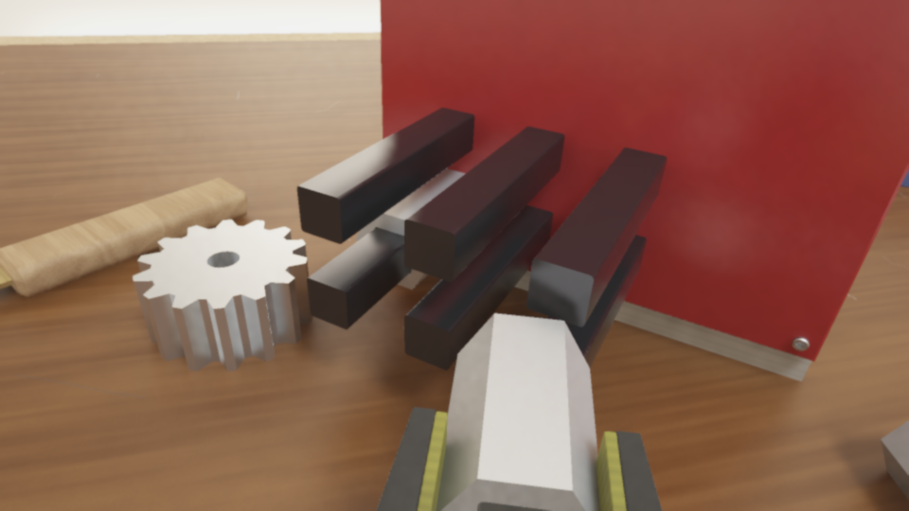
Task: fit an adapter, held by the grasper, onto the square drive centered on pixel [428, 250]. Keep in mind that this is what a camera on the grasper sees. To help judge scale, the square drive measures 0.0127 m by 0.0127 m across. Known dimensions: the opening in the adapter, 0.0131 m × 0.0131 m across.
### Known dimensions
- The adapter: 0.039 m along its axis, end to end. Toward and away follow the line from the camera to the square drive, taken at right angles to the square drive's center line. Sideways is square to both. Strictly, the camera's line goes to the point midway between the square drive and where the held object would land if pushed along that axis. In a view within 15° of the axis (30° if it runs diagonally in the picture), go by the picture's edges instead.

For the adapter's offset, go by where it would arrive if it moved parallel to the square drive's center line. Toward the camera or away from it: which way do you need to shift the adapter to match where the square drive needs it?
Toward
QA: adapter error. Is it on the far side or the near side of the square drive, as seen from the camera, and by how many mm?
Far side, 1 mm
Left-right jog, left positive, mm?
31 mm
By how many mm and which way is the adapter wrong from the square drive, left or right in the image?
31 mm right
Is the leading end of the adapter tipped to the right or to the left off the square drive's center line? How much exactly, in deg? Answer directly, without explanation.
19° left
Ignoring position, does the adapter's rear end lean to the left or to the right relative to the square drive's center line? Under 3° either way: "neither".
Right
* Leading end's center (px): (523, 360)
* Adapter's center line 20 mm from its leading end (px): (520, 436)
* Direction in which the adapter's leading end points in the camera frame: [0.12, -0.55, 0.83]
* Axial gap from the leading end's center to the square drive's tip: 6 mm
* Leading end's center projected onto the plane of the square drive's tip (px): (533, 345)
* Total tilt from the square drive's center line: 21°
